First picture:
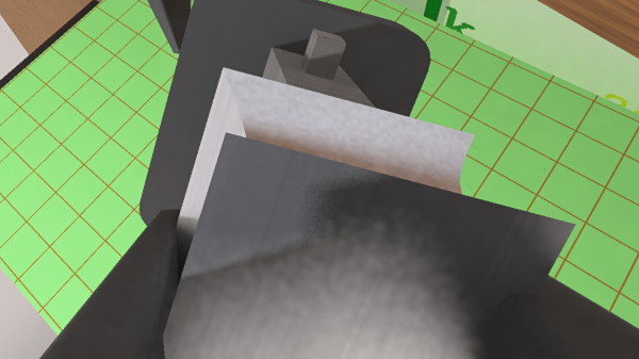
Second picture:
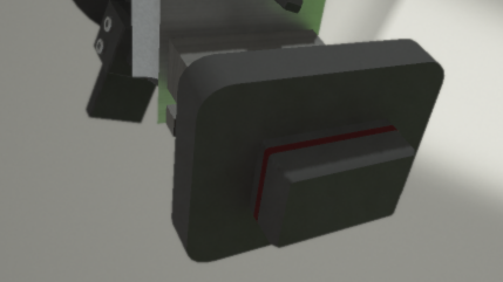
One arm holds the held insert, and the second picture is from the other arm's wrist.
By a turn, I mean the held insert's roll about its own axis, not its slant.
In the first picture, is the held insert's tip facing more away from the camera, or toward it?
Away
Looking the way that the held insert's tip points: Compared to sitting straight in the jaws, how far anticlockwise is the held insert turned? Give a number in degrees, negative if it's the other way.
-18
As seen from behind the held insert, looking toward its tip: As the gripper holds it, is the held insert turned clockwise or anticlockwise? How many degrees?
Clockwise, 18°
